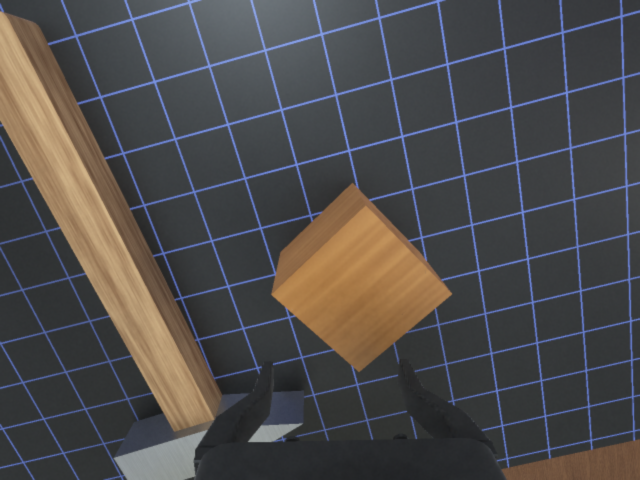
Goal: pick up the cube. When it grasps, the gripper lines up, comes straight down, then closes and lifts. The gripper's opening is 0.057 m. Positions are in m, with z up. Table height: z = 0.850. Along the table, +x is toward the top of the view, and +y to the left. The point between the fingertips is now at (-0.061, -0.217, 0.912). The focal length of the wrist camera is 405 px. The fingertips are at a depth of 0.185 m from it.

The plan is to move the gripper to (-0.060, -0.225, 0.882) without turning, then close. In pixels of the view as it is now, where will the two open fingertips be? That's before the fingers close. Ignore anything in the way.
(292, 336) and (400, 334)

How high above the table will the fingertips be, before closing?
0.032 m

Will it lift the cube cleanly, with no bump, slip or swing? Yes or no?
No

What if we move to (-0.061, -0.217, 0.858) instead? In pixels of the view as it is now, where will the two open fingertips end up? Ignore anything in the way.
(281, 316) and (378, 314)

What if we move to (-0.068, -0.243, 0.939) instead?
(331, 430) and (472, 427)

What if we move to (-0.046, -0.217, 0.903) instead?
(274, 334) and (396, 332)

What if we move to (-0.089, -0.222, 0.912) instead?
(284, 424) and (403, 421)

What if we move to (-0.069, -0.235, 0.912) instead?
(310, 389) and (433, 387)
